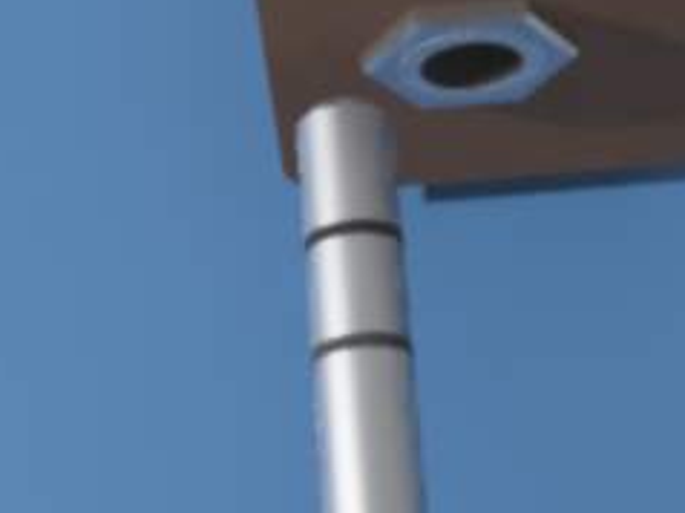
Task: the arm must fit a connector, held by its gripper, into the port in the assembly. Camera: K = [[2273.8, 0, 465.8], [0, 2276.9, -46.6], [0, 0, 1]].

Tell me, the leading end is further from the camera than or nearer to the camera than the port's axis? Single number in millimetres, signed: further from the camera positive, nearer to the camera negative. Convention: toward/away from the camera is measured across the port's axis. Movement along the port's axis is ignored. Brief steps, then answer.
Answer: Leading end at [344, 112], port at [471, 65]
Gap along the axis ≈ 2.9 mm
Pushed straight in, it lands at [341, 74]
Its miss has a component of 4.1 px nearer to the camera
Scale that way ≈ 6.64 px/mm
Offset = 4.1 / 6.64 = 0.6 mm
Answer: -0.6
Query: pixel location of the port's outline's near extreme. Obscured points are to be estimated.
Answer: [470, 41]
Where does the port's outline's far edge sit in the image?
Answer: [472, 89]
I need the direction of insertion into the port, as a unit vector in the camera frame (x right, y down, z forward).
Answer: [-0.10, -0.87, 0.49]
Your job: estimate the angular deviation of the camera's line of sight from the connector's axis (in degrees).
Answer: 65°
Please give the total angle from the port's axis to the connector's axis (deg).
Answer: 0°
